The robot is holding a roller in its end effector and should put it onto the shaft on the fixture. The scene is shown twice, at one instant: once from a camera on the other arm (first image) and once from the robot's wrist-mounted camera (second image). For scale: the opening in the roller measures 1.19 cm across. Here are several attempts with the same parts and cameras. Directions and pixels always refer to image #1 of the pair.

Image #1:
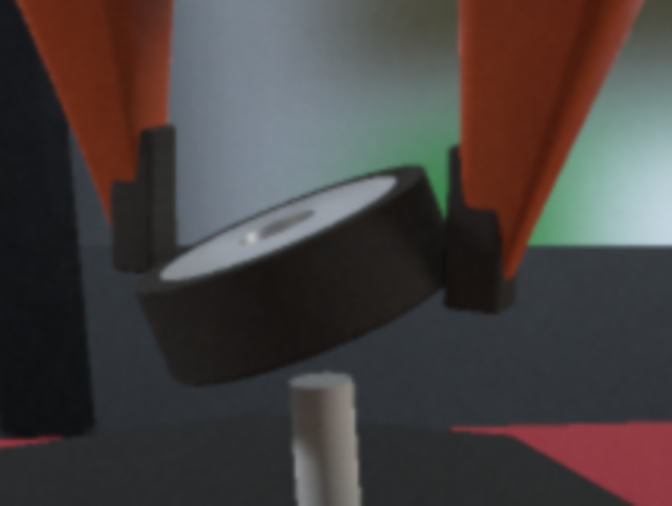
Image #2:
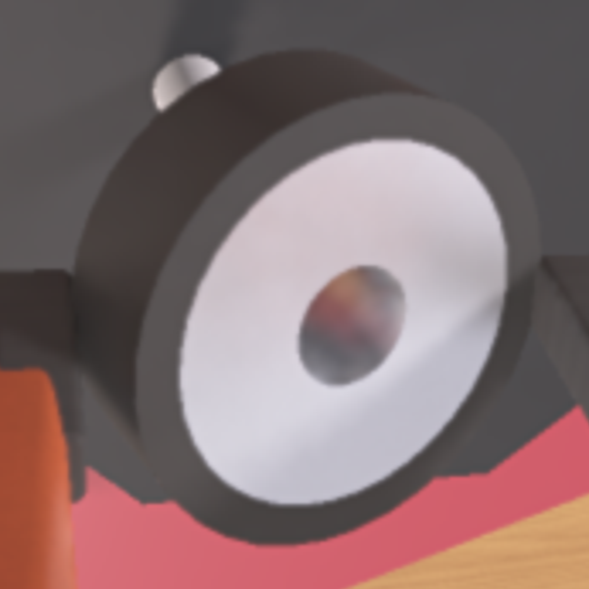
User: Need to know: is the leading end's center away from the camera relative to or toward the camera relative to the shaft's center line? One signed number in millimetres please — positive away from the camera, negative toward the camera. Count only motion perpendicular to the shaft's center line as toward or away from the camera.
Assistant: -2

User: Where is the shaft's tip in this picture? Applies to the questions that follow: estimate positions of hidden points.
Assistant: [320, 380]

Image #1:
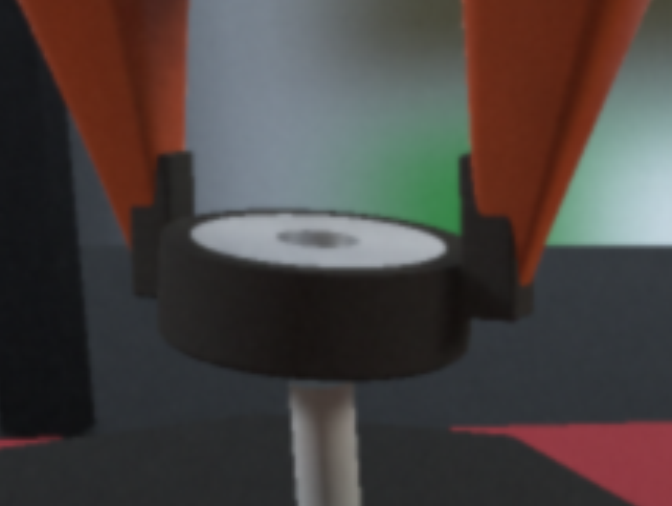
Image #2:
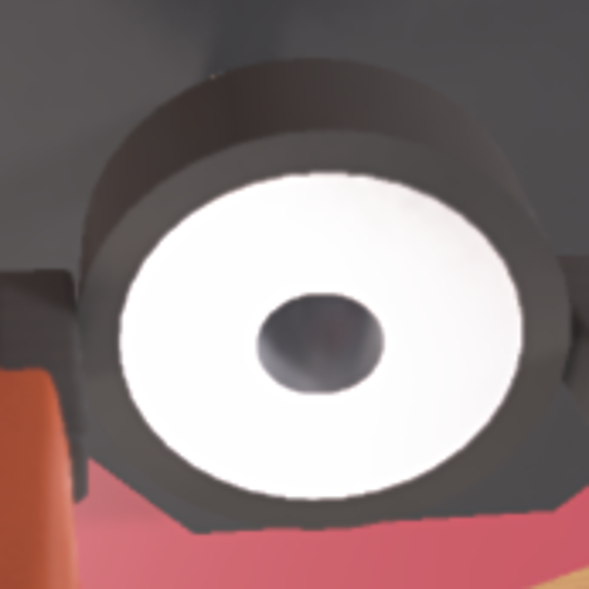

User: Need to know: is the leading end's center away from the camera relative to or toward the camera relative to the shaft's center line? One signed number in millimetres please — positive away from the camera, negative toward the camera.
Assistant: -2

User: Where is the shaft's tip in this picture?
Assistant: [320, 380]

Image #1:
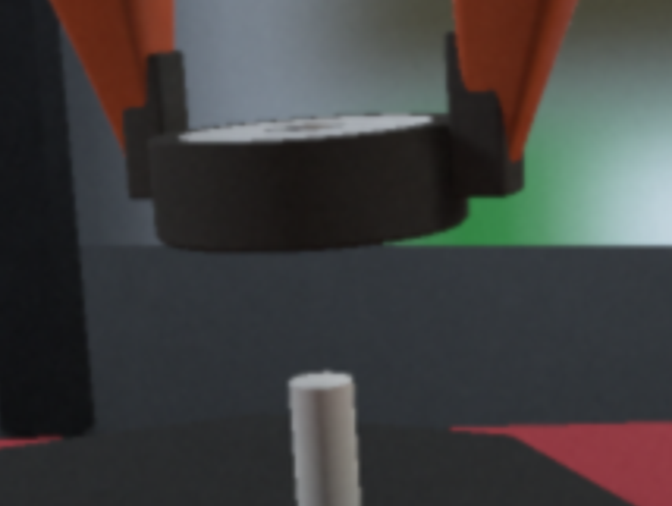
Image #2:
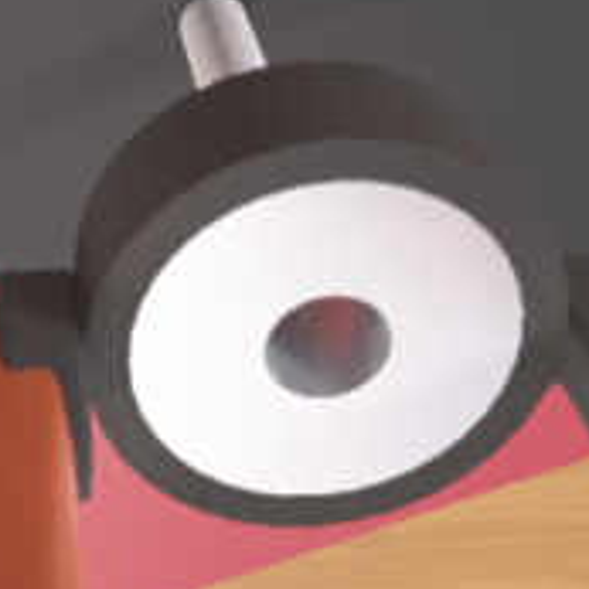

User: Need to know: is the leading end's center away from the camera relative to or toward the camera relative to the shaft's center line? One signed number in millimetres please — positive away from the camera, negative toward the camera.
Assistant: 0

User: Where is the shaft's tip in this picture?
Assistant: [320, 380]
